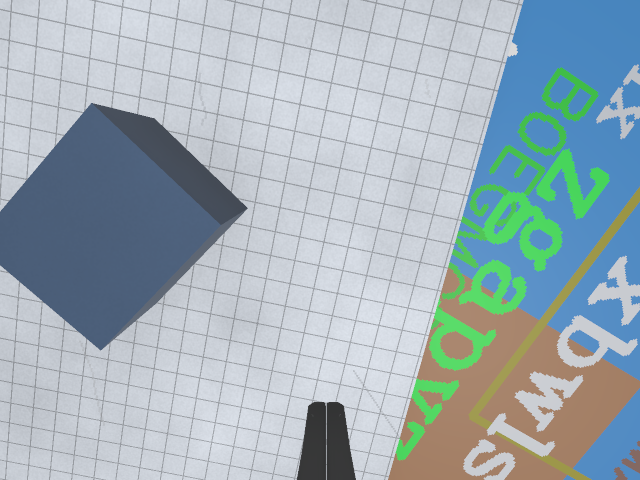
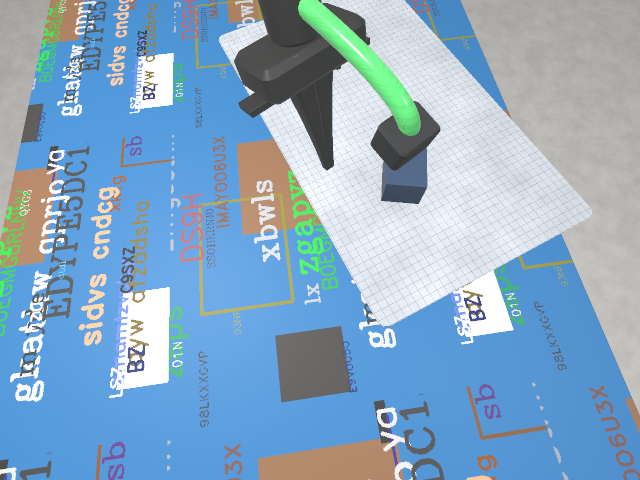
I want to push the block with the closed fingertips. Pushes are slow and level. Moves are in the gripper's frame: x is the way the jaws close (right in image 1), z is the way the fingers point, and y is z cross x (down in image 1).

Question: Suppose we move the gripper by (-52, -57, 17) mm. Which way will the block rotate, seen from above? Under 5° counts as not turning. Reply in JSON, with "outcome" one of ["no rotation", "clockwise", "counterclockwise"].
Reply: {"outcome": "counterclockwise"}

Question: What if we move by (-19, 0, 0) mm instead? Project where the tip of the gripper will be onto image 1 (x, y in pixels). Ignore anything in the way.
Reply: (261, 409)
